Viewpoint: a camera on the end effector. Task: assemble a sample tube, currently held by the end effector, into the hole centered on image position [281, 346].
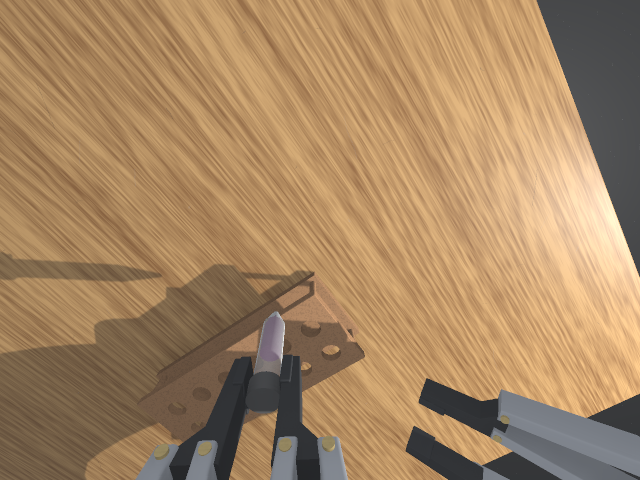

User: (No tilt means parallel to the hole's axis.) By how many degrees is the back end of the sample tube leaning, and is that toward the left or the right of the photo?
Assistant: 3°, toward the right.
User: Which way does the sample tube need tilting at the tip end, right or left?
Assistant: Right
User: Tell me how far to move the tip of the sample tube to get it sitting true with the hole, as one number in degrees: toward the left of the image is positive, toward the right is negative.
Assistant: -3°
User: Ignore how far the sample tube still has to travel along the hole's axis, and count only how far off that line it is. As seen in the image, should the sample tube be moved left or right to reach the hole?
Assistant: Right
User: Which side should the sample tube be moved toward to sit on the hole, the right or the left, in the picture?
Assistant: right
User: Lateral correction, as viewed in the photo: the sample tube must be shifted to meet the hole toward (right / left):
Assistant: Right
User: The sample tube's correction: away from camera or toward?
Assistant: Away from the camera.
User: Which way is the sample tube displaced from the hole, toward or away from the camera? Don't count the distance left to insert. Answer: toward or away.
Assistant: toward
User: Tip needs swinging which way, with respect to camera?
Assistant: Away from the camera.
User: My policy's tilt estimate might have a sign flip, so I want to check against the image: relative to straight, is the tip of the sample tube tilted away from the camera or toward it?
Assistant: The tip is tilted toward the camera.
